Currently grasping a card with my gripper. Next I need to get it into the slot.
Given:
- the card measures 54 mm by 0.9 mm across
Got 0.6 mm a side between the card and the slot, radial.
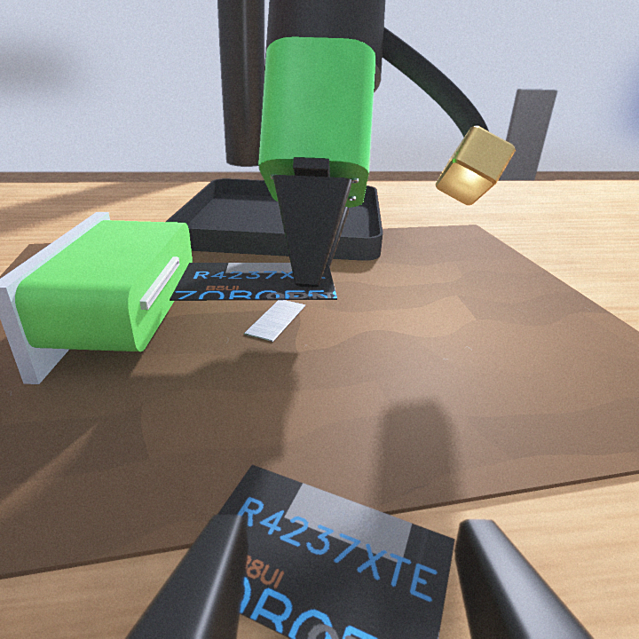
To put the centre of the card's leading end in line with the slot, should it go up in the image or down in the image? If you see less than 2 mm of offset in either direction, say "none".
none

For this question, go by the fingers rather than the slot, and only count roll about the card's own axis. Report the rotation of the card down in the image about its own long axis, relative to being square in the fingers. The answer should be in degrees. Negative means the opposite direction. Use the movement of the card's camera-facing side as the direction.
29

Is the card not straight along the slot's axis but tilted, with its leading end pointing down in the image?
yes

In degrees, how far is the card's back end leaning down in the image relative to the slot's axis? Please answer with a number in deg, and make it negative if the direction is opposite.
-2

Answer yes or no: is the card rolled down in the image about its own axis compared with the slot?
no

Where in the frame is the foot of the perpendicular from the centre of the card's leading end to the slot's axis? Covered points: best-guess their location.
[181, 281]

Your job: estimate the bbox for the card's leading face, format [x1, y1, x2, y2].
[169, 263, 188, 299]

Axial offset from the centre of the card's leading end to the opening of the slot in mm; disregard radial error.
9 mm

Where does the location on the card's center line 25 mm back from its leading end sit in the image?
[225, 279]

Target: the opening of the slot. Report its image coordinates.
[164, 281]

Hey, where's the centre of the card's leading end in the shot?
[180, 280]

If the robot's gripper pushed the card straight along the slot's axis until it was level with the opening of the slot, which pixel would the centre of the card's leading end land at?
[163, 279]

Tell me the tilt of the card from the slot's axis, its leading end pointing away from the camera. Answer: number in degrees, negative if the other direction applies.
-4

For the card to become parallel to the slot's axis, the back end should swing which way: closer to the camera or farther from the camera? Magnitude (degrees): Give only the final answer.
4° closer

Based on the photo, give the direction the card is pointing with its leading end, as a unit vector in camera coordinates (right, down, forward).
[-1.00, 0.01, -0.06]

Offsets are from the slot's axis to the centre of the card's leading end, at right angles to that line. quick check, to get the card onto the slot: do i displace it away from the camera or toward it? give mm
away from the camera, 3 mm

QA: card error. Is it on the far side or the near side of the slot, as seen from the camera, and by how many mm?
Near side, 3 mm
